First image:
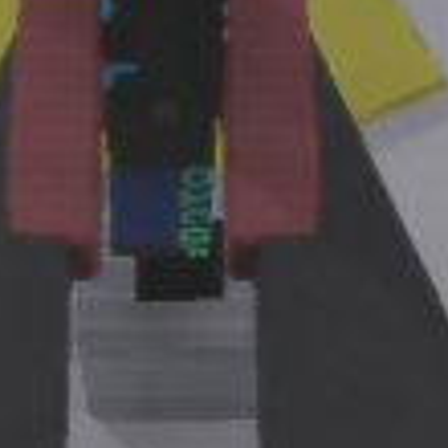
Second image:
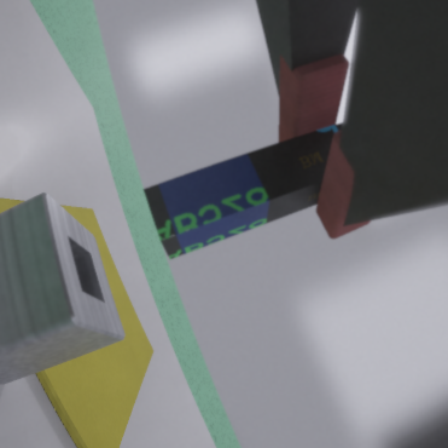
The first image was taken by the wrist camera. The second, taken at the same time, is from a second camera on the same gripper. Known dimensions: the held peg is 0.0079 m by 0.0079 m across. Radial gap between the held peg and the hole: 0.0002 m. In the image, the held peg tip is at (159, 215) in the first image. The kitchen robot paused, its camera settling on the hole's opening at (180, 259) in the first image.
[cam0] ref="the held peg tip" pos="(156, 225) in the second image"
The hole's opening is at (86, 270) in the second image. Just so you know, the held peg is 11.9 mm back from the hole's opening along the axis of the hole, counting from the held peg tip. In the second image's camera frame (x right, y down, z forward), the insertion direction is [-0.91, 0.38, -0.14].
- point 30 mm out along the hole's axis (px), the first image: (184, 112)
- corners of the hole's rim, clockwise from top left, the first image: (134, 218), (224, 218), (226, 300), (134, 300)
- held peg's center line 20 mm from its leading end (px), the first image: (161, 89)
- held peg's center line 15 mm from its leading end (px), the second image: (256, 189)
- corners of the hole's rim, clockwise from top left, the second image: (67, 235), (90, 253), (105, 303), (82, 291)
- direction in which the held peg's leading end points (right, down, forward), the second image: [-0.92, 0.34, -0.21]
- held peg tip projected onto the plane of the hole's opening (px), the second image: (81, 257)
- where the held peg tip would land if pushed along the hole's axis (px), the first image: (159, 265)
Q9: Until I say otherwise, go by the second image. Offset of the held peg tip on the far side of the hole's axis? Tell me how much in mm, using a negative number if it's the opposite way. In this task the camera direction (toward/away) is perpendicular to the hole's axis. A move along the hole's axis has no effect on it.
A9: 0.2
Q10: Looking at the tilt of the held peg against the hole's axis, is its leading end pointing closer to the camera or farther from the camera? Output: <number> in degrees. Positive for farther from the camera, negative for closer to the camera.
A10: -4
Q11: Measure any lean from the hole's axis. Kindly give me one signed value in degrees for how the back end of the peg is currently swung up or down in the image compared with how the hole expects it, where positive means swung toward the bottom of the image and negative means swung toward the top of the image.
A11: +2°
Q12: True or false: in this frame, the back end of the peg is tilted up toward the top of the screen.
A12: False
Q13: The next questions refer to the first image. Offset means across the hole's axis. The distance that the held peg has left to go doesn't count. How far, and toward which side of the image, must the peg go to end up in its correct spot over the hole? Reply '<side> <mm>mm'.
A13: right 1.9mm
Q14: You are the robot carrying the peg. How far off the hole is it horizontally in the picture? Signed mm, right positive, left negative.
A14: -1.9 mm
